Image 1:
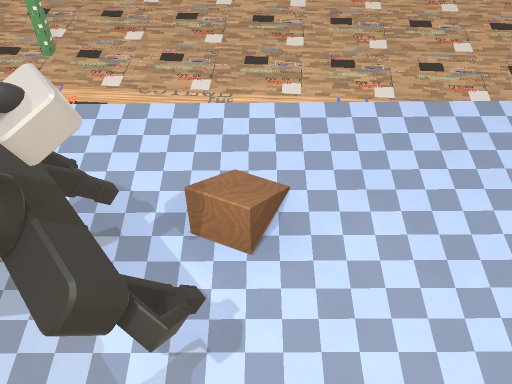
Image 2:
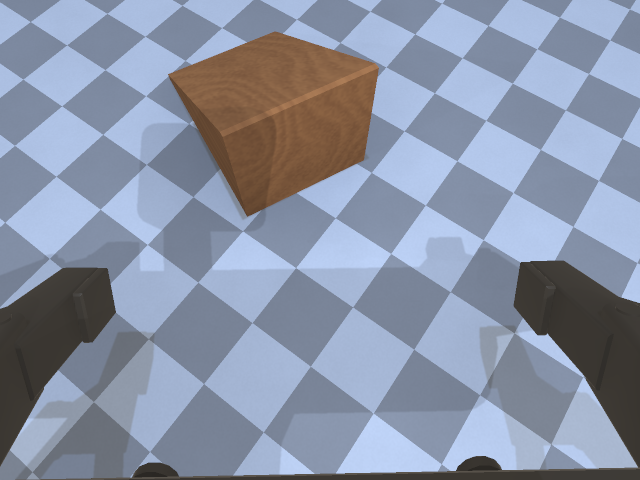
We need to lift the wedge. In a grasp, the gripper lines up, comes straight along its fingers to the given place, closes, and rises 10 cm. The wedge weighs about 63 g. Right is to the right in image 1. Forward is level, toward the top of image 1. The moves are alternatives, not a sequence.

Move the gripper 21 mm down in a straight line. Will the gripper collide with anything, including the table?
No.

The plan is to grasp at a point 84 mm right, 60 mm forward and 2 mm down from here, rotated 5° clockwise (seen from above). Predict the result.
The fingers miss it, and close on air.

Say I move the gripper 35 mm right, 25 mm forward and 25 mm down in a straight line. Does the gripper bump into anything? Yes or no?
No
